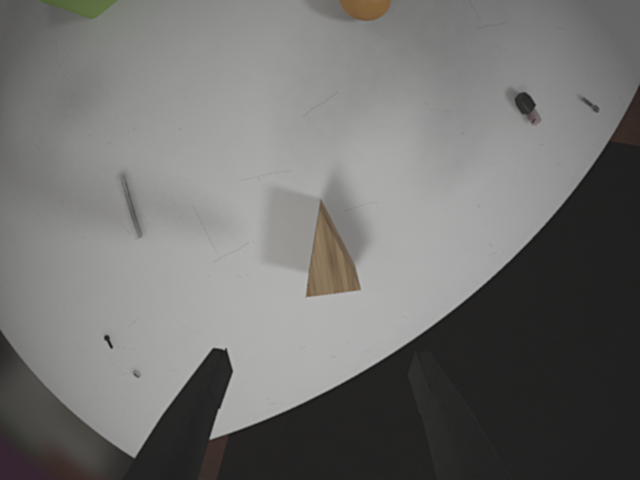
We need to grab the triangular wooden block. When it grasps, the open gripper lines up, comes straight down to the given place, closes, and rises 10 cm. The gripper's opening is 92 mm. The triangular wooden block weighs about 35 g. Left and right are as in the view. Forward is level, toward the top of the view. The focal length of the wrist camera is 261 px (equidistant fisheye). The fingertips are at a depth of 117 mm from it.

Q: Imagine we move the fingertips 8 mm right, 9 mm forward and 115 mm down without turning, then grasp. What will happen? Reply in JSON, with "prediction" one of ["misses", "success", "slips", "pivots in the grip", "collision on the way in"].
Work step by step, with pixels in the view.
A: Open fingertips: [278, 254] and [384, 256]
Their height above the table: 8 mm
Way in: clear.
The fingers overlap it by 33 mm from their tips.
Width at the pads: 37 mm
Once gripped, the pads press on it about 20° from head-on.
Weight: about 35 g
Center of mass: [328, 257], 5 mm horizontally from the middle of where it's gripped
The pads can hold that.
Answer: {"prediction": "success"}

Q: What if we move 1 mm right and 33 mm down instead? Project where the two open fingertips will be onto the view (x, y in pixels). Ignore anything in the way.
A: [246, 322] and [398, 324]

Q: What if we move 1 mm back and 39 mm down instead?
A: [248, 317] and [395, 320]

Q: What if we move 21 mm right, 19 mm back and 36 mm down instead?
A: [281, 343] and [420, 341]

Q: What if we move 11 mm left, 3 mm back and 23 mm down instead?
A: [224, 334] and [381, 339]

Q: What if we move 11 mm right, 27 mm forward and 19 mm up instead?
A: [229, 350] and [460, 348]

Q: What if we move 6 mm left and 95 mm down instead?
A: [258, 274] and [371, 276]

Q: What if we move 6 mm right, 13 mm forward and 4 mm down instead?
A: [238, 338] and [425, 339]

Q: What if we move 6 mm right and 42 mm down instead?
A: [259, 313] and [403, 314]
